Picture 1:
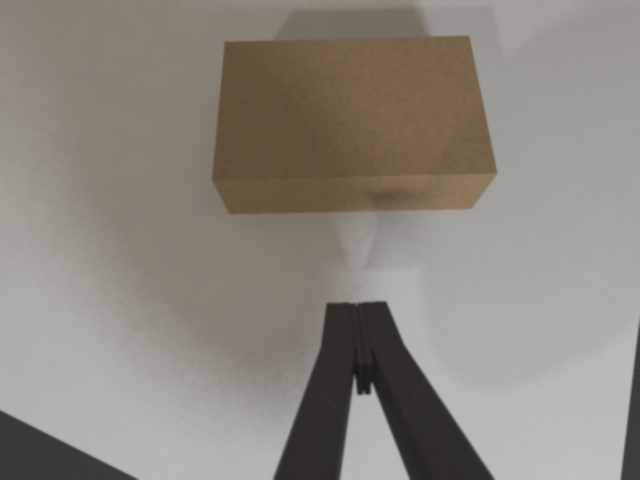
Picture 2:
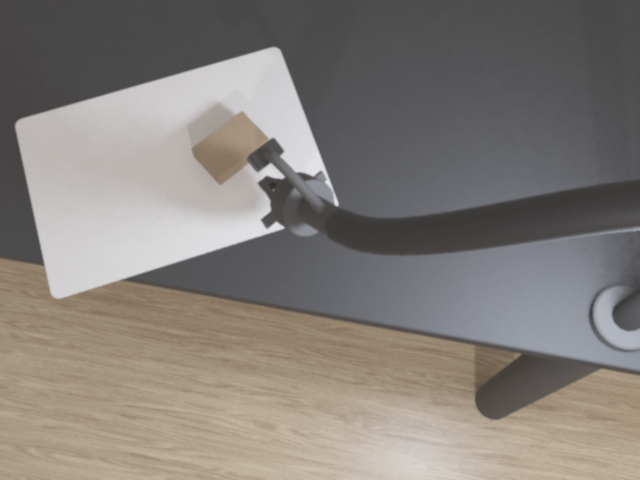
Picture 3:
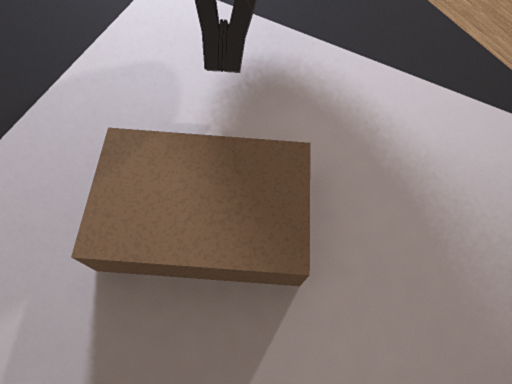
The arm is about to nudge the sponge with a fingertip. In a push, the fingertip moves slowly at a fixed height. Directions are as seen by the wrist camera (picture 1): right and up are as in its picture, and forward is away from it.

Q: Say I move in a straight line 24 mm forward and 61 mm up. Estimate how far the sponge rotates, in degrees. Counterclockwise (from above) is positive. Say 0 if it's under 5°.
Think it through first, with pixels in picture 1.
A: The push goes from [356, 317] to [351, 141].
In picture 1, it goes mostly up.
The center of mass is at [348, 125]. Projected to the push's height, it's at [349, 114].
The push's line passes through the center of mass.
Pushing up, through the center of mass, slides it with almost no turn.
Answer: 0
